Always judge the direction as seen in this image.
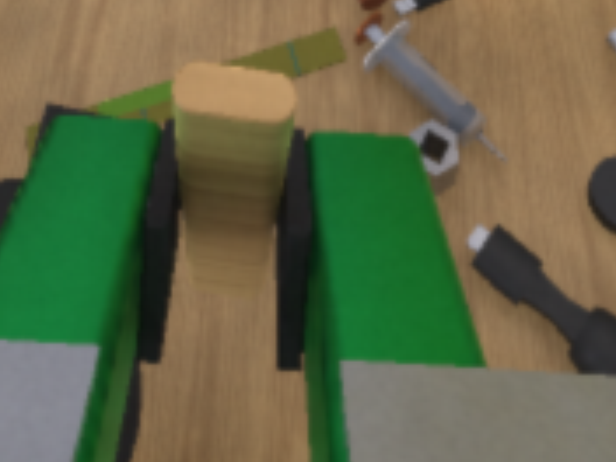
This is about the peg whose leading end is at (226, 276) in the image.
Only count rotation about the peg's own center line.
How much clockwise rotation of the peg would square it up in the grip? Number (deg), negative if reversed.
-5
